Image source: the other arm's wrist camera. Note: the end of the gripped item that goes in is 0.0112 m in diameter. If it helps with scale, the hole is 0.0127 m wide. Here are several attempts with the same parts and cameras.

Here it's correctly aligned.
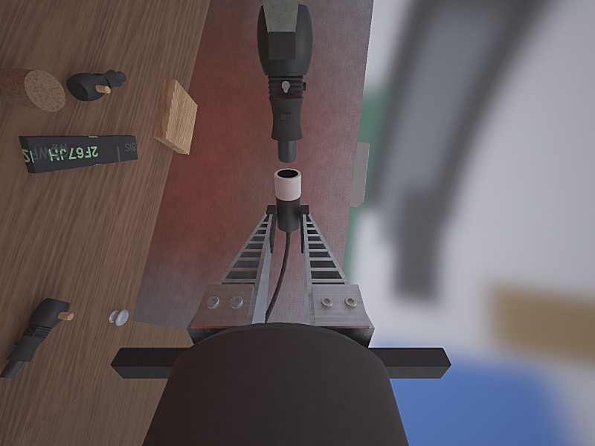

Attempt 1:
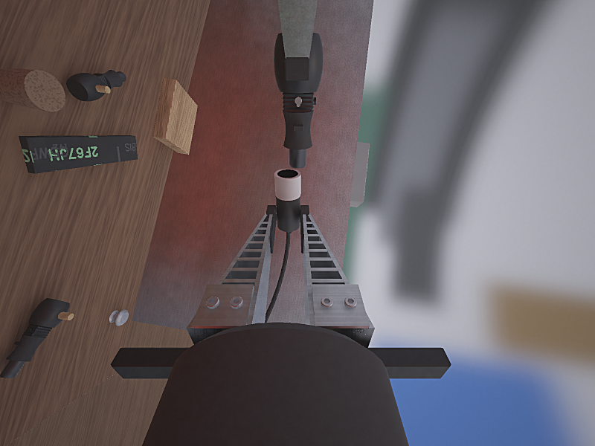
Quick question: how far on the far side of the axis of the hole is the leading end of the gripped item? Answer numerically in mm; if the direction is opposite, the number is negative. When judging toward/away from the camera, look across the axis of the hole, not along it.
11.3
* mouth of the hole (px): x=287, y=173
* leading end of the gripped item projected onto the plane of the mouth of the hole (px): x=297, y=166
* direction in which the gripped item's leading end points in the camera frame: [0.00, 0.83, 0.56]

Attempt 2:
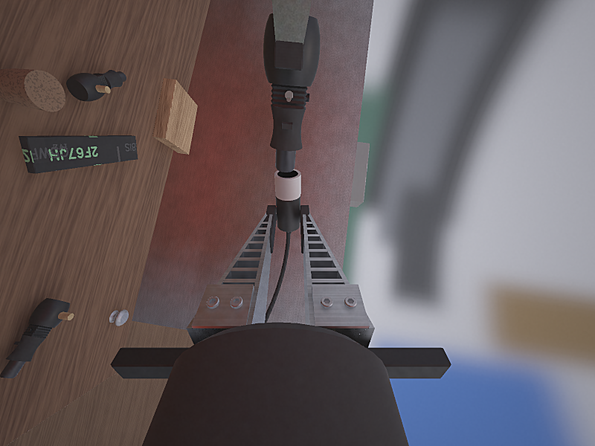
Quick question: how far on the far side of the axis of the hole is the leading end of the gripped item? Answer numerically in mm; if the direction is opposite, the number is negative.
-5.4
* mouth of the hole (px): x=287, y=173
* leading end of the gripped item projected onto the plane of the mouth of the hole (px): x=285, y=177
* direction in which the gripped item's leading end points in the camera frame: [-0.08, 0.84, 0.54]

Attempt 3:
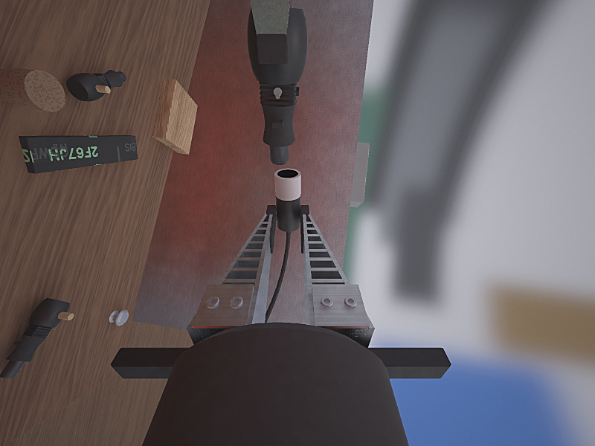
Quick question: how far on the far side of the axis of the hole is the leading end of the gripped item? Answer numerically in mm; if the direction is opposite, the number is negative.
0.4
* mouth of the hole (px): x=287, y=173
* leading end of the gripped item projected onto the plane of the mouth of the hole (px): x=279, y=173
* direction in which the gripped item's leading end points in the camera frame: [-0.03, 0.73, 0.69]

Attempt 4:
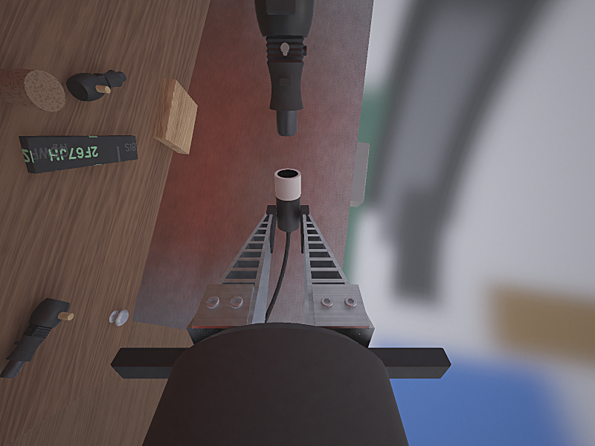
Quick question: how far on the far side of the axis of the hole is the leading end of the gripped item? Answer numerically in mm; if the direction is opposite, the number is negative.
0.7
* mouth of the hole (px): x=287, y=173
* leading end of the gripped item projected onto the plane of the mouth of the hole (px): x=287, y=173
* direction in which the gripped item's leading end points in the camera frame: [0.00, 0.83, 0.56]

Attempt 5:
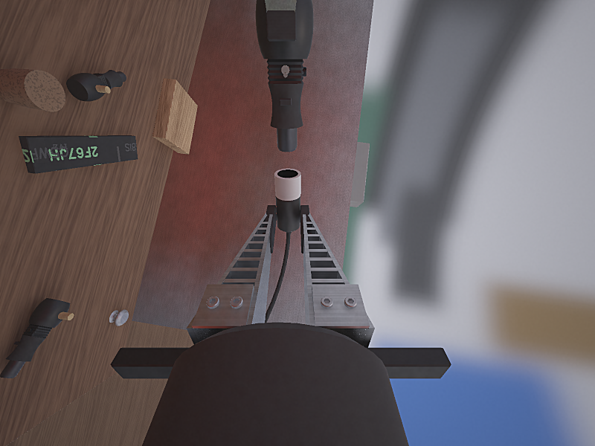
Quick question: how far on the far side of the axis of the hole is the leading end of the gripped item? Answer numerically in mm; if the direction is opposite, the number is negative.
0.0
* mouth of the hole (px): x=287, y=173
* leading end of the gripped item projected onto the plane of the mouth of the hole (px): x=287, y=173
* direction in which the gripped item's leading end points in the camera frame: [0.00, 0.83, 0.55]

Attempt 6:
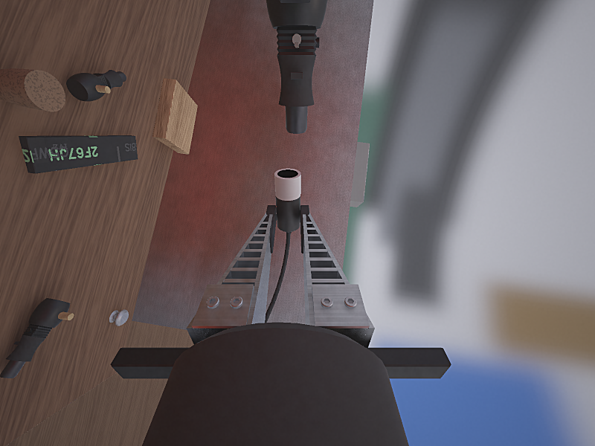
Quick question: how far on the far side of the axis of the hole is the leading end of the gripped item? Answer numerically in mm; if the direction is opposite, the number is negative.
-4.6
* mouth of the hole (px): x=287, y=173
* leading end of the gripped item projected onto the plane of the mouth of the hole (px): x=296, y=176
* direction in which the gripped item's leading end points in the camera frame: [0.00, 0.83, 0.56]

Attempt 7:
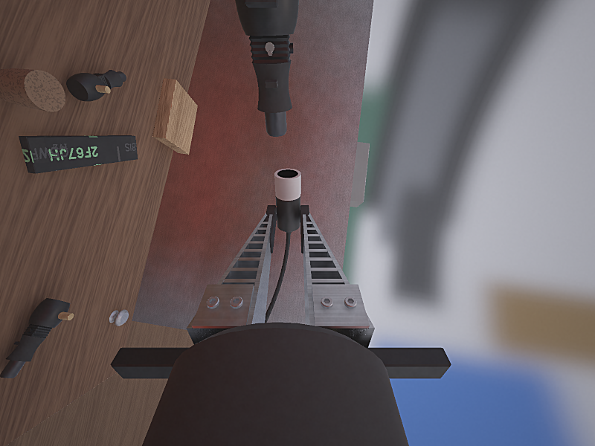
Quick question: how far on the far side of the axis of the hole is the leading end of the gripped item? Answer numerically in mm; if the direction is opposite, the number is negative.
-0.6
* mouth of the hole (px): x=287, y=173
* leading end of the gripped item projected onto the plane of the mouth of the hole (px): x=278, y=174
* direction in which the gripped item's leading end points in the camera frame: [0.02, 0.76, 0.65]
